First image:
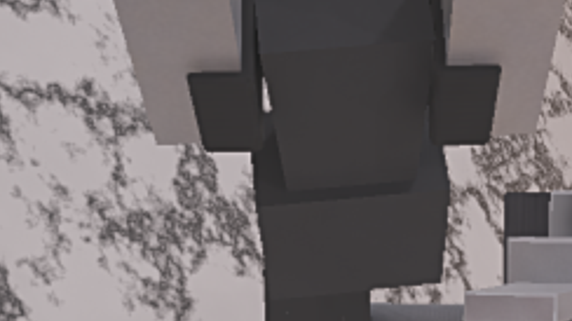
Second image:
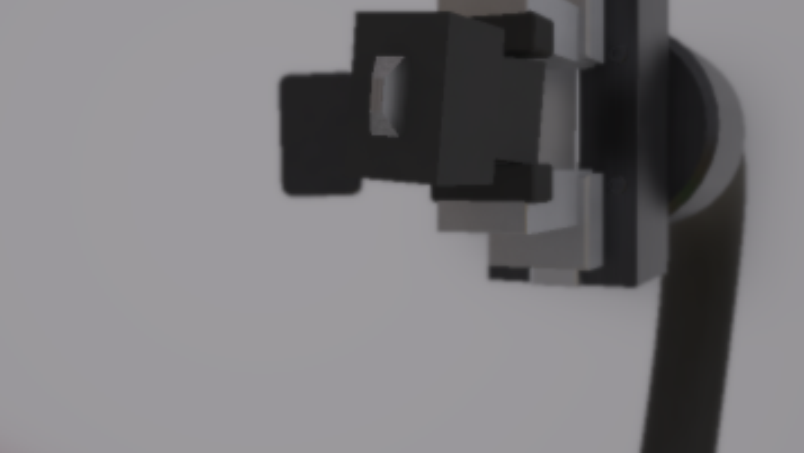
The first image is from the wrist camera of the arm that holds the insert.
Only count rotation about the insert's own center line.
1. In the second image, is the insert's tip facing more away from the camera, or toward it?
toward
